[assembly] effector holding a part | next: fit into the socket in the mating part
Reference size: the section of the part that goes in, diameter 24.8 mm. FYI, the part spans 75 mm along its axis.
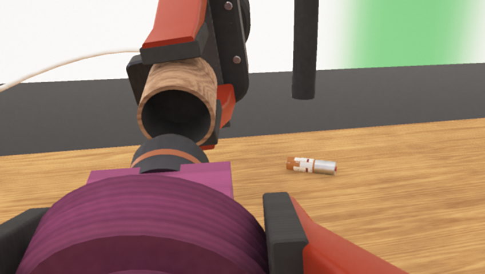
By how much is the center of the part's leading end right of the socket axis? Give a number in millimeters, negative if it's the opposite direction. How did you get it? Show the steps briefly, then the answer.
Tip at [172, 159], socket at [176, 119]
Gap along the axis ≈ 24.3 mm
Pushed straight in, it lands at [179, 118]
Its miss has a component of 3.1 px right
Scale that way ≈ 2.72 px/mm
Offset = 3.1 / 2.72 = 1.1 mm
So: 1.1
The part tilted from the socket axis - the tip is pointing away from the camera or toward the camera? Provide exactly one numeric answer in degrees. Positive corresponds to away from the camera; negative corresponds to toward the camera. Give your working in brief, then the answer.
If it were straight, the part would be seen about 39° from end-on
It's seen about 38° from end-on
Its back end leans 39 - 38 = 1° toward the camera, so its tip points away from the camera
So: 1
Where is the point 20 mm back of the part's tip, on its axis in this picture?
[165, 201]
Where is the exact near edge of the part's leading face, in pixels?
[177, 134]
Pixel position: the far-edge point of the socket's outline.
[171, 146]
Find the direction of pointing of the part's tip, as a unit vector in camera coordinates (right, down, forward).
[-0.03, -0.57, 0.82]
